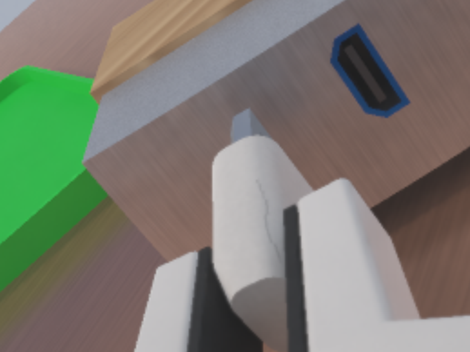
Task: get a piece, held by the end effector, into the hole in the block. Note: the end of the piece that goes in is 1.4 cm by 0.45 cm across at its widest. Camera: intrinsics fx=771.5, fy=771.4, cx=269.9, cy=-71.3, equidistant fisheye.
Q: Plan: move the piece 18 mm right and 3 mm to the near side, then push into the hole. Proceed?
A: No. Tilt the piece's rear end 4.2° to the near side, pivoting on its leading end. Then make that move, and slide it straight in.
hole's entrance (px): x=366, y=76
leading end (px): x=261, y=148
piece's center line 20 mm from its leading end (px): x=271, y=232
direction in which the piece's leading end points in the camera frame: [-0.07, -0.28, 0.96]
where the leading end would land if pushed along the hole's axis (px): x=258, y=126
